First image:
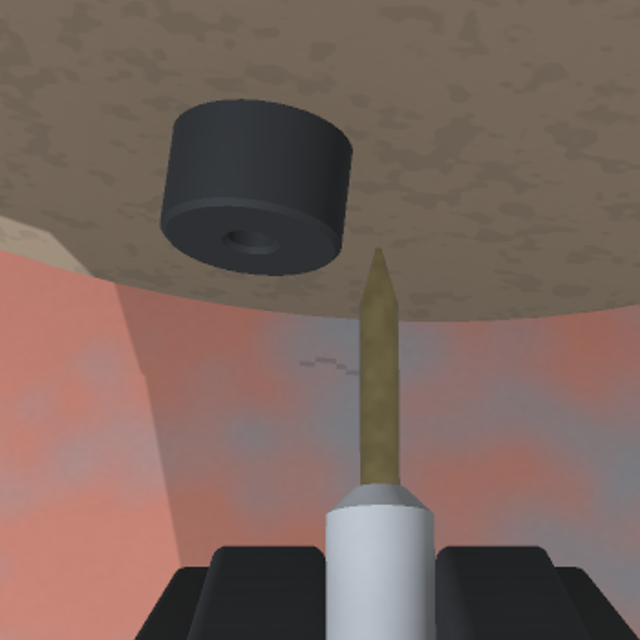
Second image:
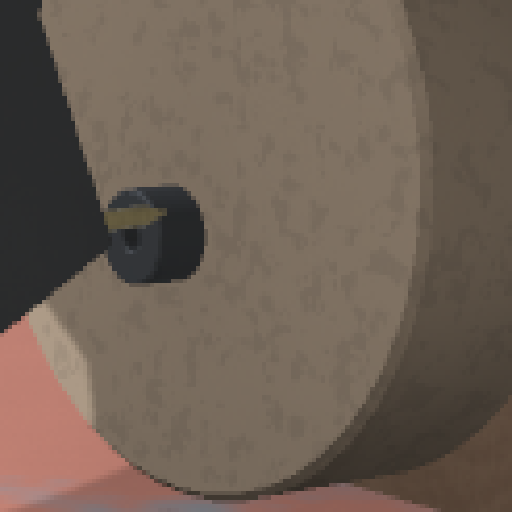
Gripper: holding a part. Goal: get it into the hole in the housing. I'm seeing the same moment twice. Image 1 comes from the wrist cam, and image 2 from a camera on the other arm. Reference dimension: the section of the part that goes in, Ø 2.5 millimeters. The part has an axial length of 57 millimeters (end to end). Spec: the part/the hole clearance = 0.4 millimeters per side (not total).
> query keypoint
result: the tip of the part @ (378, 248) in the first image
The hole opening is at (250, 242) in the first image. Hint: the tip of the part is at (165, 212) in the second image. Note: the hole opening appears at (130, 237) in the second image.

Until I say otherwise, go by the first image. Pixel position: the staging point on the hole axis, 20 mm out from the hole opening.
(212, 533)

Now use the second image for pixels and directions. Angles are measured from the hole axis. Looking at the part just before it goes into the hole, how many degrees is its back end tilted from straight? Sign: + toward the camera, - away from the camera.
+6°

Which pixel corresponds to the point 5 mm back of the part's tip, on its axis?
(136, 216)

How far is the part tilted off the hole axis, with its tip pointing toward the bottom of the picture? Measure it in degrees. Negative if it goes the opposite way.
-2

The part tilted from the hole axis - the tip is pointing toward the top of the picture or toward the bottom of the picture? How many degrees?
2° up

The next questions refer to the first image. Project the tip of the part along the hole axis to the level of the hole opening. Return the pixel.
(380, 229)

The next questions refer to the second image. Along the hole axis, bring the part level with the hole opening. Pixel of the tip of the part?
(173, 211)

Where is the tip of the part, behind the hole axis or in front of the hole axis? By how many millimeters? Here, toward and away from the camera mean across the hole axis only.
9.3 mm in front

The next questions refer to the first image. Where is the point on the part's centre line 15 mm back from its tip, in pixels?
(379, 477)

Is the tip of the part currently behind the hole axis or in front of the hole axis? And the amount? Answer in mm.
4.8 mm in front

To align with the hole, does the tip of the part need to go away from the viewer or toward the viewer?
Away

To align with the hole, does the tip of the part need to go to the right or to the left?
Left

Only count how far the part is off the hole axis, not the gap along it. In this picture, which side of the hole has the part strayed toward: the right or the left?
It has strayed toward the right.
